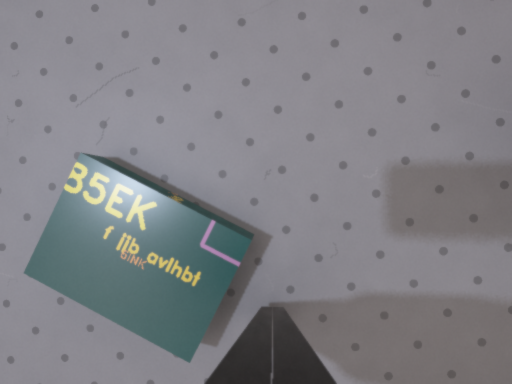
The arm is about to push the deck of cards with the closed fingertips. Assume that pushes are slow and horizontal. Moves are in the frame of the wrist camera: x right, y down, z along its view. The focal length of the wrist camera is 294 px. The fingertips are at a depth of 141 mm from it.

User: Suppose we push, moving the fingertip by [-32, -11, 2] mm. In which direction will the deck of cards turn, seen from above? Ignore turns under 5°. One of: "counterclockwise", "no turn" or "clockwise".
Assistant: no turn

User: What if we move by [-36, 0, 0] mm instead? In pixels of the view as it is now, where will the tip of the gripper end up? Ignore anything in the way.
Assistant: [197, 316]

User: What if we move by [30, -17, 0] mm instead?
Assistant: [335, 280]

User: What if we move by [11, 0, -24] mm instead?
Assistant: [302, 341]
